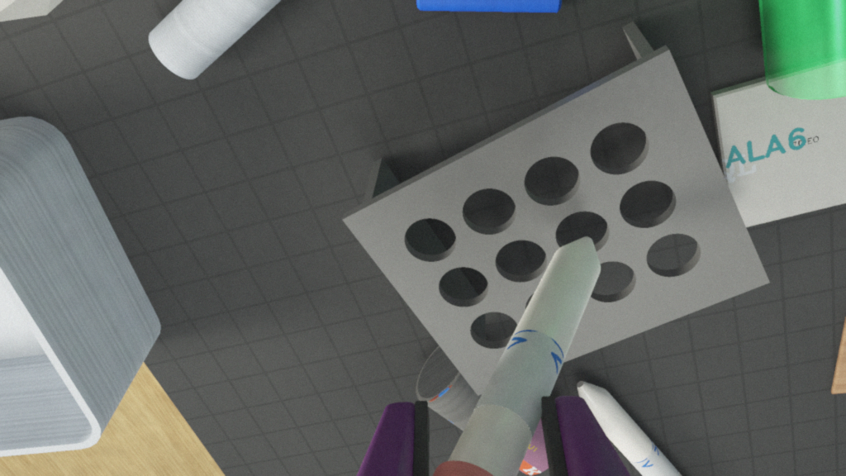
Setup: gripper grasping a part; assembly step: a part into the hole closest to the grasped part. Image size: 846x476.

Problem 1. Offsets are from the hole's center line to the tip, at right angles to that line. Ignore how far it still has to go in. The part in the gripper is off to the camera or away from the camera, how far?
To the camera, 2.8 mm.
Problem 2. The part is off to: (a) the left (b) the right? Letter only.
b
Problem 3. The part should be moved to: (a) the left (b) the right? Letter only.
a
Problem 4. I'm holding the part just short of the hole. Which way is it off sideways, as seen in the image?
Right.
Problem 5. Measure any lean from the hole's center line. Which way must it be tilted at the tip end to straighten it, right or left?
left
